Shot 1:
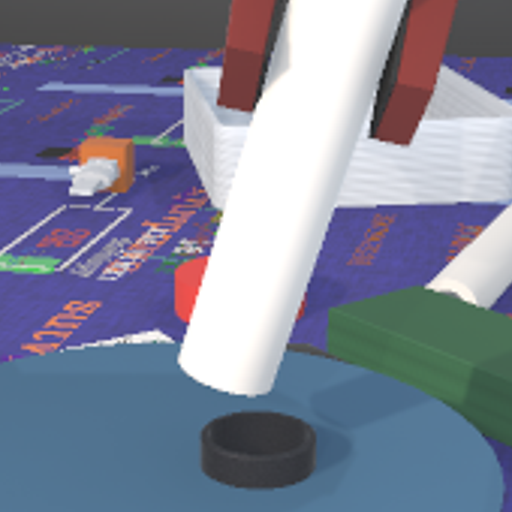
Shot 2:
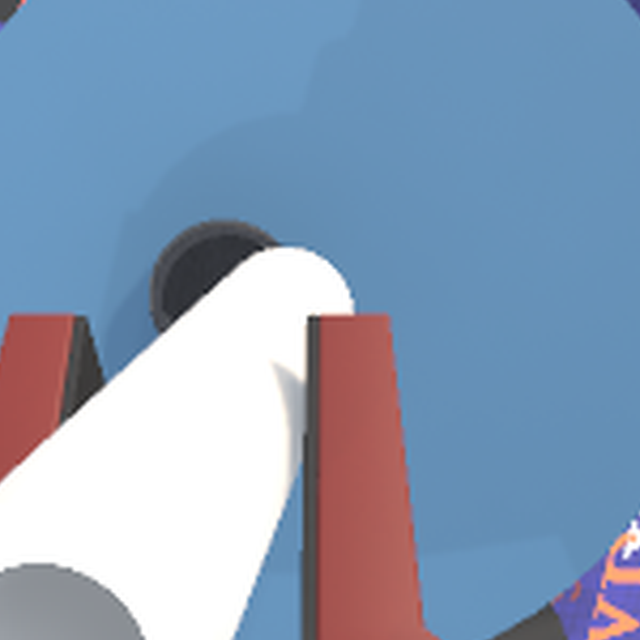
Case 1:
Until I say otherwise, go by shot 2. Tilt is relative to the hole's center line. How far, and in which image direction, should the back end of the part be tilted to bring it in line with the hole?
16.6° to the right
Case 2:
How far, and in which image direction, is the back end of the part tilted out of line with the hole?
16.6° to the left
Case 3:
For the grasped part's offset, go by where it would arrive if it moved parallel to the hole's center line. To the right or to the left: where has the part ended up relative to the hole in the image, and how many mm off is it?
To the right, 6.4 mm
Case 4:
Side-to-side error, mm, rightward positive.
6.4 mm
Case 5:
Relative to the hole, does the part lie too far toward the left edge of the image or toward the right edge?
It lies too far toward the right edge.
